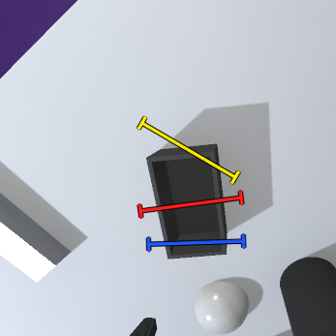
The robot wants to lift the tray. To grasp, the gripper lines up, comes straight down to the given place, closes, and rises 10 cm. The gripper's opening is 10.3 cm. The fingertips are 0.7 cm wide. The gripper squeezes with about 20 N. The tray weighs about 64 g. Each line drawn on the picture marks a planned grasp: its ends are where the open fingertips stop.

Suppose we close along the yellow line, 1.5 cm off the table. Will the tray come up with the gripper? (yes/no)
no
